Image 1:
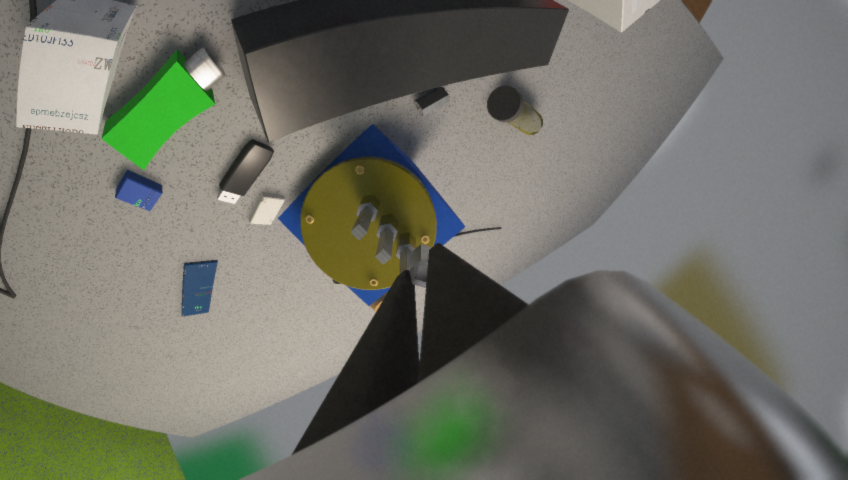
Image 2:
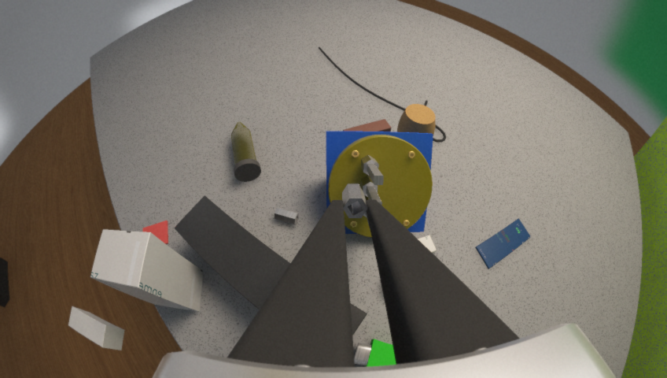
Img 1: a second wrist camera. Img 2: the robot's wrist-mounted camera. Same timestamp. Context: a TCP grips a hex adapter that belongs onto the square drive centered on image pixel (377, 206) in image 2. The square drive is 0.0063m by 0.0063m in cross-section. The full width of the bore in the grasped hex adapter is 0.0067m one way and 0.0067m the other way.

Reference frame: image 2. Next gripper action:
Swing the hex adapter's back end 4° towards the camera, pivoting on its leading end. Roll it 30° clockwise, as seen from its back end. Shift the hex adapter 12.6 mm right and 17.2 mm away from the camera. Then push it straight on.
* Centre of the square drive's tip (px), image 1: (383, 257)
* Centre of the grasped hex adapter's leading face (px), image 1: (423, 256)
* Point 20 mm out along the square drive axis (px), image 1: (381, 273)
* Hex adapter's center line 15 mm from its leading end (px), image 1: (424, 267)
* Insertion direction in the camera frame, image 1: [-0.06, -0.32, 0.95]
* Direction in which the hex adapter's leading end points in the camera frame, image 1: [-0.01, -0.26, 0.96]
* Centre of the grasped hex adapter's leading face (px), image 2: (352, 192)
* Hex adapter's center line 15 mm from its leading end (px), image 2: (354, 202)
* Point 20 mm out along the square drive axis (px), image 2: (382, 217)
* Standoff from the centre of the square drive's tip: 6.5 mm
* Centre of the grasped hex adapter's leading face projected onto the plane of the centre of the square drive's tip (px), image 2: (352, 189)
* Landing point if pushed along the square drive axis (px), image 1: (423, 251)

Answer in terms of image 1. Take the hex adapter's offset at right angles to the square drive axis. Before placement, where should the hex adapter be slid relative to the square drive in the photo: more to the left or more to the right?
It should be slid more to the left.

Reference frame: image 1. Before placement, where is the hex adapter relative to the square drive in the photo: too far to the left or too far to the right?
It's too far to the right.
